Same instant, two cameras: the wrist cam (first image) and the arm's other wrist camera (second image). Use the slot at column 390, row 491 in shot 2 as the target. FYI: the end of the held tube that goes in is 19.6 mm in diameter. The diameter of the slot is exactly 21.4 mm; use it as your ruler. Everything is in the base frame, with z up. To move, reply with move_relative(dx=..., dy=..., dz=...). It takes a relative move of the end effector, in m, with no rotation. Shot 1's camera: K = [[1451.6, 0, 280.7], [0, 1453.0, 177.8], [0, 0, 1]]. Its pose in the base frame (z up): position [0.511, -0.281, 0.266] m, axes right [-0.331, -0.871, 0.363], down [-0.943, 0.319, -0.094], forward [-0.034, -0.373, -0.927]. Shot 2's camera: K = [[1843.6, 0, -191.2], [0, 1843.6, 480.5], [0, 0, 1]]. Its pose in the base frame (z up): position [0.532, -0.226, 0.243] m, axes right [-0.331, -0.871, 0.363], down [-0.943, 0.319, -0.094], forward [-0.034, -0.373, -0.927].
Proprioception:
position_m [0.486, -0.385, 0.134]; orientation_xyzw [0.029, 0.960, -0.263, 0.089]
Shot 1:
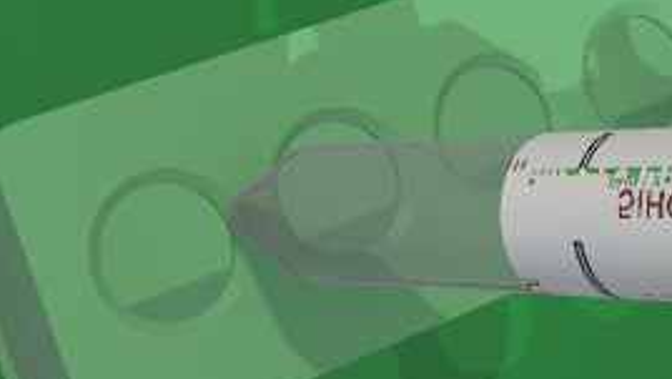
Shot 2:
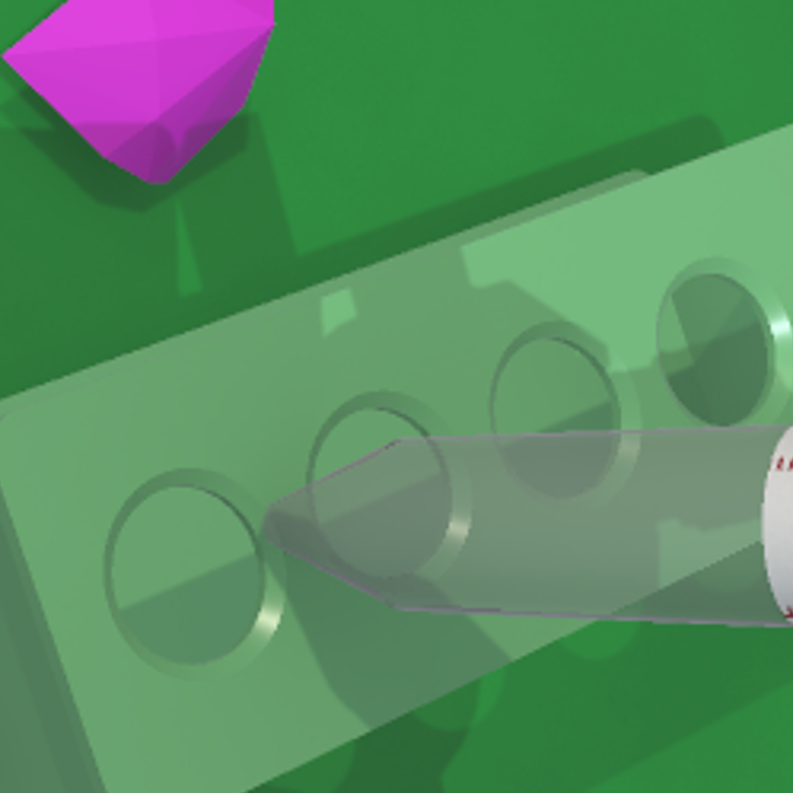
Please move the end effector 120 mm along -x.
move_relative(dx=-0.120, dy=0.000, dz=0.000)
